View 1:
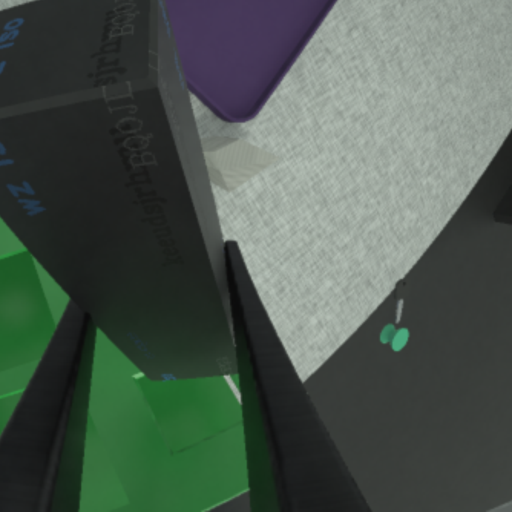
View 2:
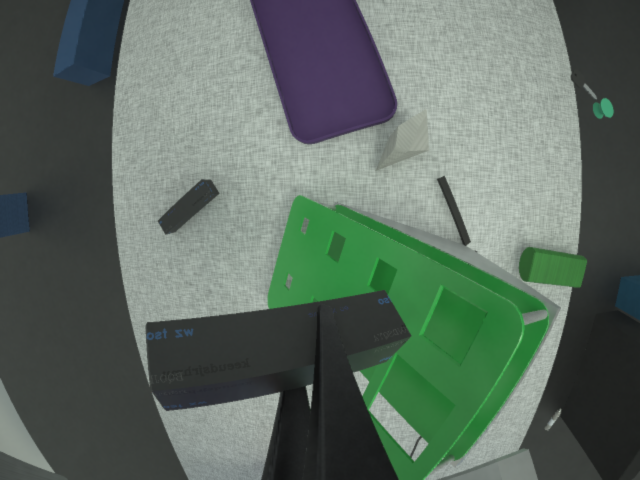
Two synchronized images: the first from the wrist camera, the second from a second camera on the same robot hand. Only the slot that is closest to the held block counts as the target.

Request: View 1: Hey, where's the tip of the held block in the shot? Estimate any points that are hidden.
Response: [195, 337]
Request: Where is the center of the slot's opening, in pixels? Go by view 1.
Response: [194, 396]
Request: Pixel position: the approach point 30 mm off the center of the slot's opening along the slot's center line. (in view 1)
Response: [200, 363]
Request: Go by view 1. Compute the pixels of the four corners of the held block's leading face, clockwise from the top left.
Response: [155, 304], [233, 295], [239, 371], [154, 379]
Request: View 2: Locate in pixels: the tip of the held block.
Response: [387, 326]
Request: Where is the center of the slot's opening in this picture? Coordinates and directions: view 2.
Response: [450, 325]
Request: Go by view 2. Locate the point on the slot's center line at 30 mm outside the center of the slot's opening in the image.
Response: [409, 329]
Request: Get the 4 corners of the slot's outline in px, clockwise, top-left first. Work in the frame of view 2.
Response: [441, 286], [485, 312], [459, 364], [420, 334]
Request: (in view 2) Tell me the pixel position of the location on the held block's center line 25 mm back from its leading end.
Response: [328, 341]
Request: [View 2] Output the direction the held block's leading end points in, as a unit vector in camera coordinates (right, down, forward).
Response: [0.90, -0.06, 0.44]
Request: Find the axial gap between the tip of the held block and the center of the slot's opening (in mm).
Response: 39.5
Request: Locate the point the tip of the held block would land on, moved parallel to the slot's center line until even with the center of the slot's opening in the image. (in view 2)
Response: [445, 321]
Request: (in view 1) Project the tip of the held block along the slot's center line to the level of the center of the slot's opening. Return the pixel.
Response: [188, 386]
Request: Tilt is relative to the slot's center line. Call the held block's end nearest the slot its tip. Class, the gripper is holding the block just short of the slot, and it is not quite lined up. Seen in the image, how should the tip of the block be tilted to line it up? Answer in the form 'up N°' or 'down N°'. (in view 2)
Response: down 9°
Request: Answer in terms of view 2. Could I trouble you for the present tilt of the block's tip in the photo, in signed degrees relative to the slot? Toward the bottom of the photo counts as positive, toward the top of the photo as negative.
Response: -9°
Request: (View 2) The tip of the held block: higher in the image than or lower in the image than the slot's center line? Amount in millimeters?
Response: 1.9 mm higher
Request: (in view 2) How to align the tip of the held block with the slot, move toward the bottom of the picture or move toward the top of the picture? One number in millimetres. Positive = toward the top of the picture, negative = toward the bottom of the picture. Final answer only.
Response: -1.9
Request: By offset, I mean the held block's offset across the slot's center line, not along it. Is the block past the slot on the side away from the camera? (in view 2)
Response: Yes
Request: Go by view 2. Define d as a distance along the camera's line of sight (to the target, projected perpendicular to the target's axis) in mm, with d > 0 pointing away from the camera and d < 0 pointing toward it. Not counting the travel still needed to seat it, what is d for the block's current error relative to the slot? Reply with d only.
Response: 3.2
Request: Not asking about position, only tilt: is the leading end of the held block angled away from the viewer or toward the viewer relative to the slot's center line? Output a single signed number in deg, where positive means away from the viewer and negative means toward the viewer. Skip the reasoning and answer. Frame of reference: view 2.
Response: -9
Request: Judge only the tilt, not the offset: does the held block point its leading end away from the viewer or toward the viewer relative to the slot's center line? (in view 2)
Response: toward
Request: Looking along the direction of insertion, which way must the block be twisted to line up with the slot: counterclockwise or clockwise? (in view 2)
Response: counterclockwise
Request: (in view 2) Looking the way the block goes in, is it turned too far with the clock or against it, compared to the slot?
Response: With it
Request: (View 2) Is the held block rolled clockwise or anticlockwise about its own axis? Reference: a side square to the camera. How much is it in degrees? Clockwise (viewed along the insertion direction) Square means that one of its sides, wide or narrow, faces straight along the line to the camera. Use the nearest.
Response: 23° anticlockwise
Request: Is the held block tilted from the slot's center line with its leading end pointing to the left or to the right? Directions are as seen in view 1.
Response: right
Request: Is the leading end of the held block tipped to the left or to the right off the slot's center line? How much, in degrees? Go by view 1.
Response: 12° right
